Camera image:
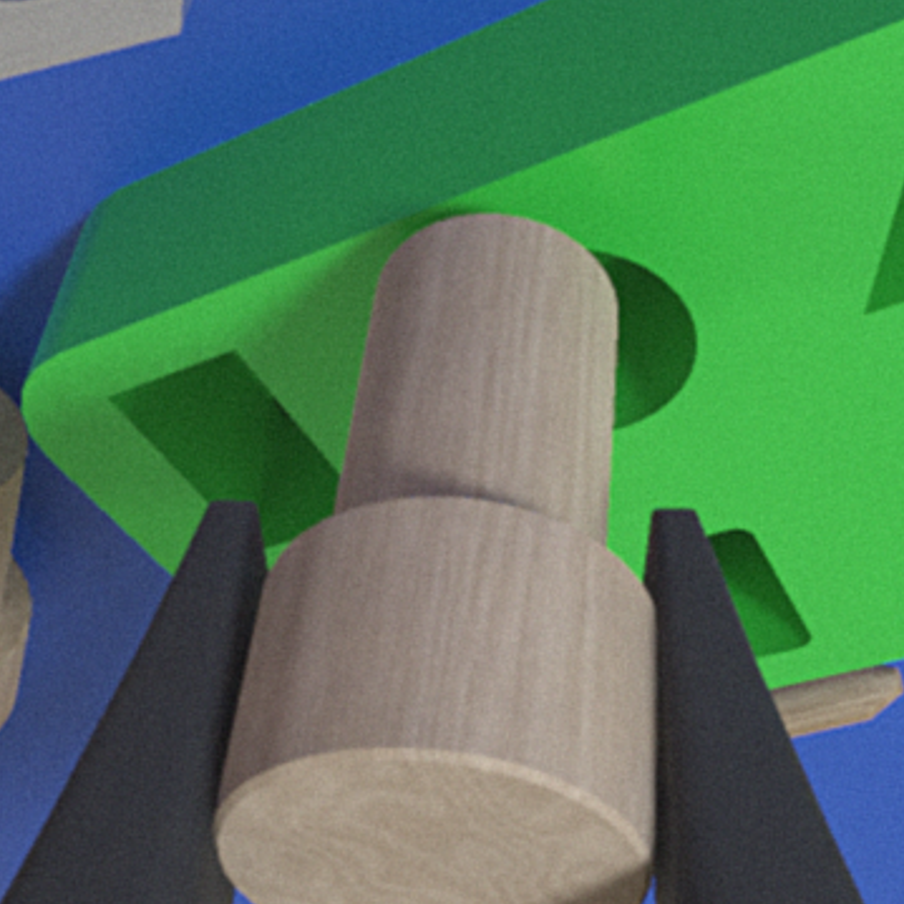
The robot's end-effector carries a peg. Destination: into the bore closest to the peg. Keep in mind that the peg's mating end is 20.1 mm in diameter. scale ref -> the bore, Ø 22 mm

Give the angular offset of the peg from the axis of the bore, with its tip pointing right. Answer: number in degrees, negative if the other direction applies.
0
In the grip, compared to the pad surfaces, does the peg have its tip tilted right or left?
right
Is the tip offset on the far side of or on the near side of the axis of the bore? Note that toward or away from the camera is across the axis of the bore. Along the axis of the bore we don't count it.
near side
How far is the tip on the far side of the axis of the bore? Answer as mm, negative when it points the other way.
-8.1
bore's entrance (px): (574, 347)
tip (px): (496, 313)
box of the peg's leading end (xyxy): [376, 214, 617, 401]
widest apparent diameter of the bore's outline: 245 px
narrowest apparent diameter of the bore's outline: 185 px
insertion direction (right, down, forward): [0.06, -0.80, 0.60]
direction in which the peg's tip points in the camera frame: [0.07, -0.80, 0.59]
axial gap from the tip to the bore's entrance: 5.7 mm
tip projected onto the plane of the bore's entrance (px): (500, 268)
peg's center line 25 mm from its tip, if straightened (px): (471, 542)
